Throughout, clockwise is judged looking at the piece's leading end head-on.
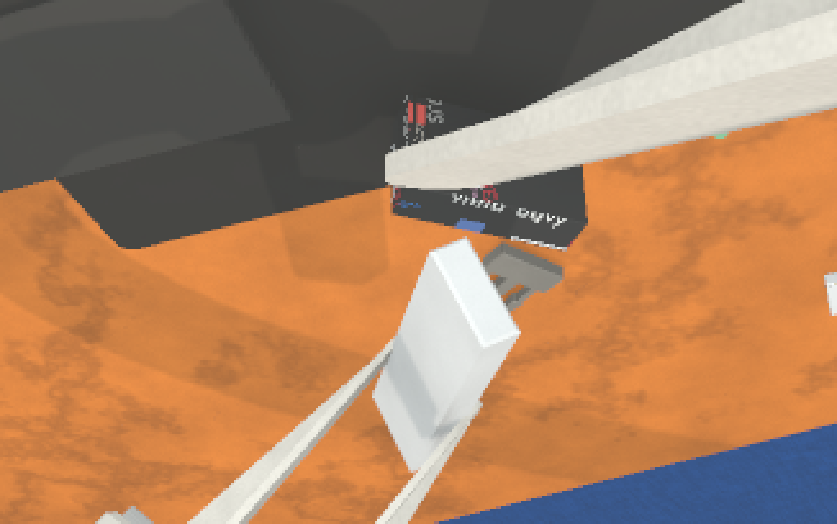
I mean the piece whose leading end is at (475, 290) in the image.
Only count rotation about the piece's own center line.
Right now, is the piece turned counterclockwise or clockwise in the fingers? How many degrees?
Clockwise, 25.8°
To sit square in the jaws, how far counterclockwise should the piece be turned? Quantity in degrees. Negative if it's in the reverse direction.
25.8
